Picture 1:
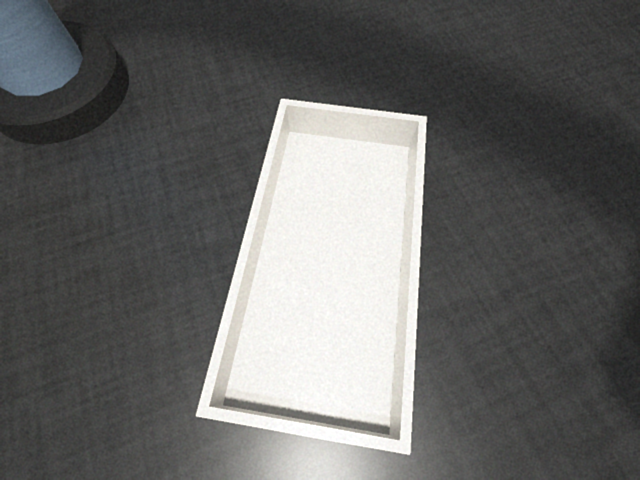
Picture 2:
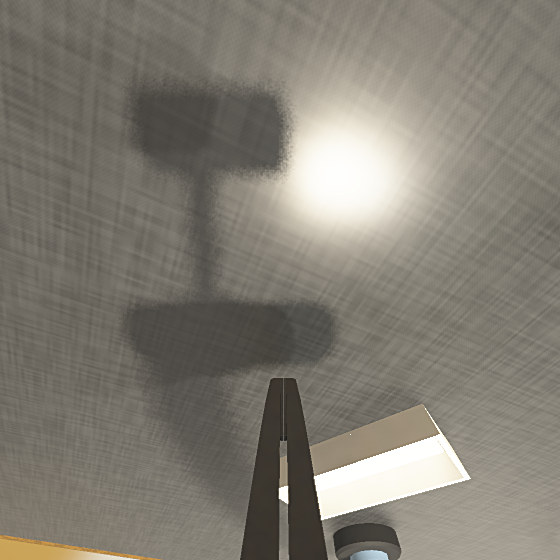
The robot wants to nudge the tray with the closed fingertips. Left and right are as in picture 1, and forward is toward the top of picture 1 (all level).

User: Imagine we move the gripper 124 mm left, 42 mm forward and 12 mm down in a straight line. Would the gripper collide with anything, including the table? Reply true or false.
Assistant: false
